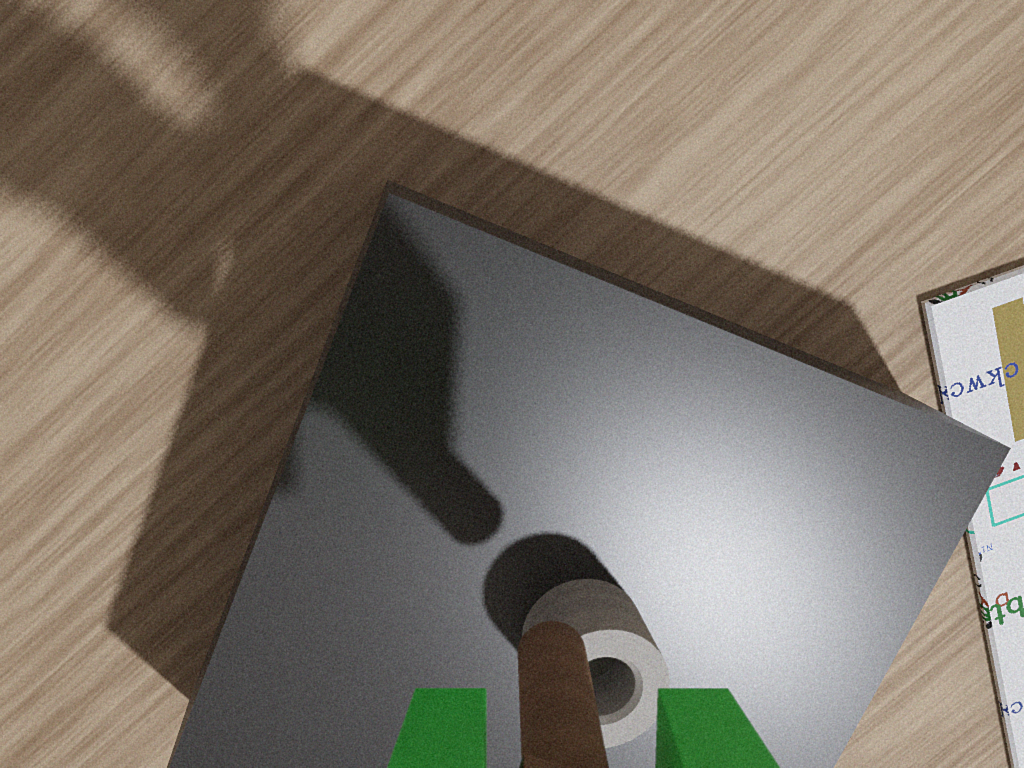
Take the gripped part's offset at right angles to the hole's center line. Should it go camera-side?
No.
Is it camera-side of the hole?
Yes.
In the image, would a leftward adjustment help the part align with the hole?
No
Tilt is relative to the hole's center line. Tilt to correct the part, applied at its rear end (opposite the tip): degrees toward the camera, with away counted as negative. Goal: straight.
-8°
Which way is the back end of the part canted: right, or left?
It's canted left.
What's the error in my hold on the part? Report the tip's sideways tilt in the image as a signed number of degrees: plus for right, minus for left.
5°
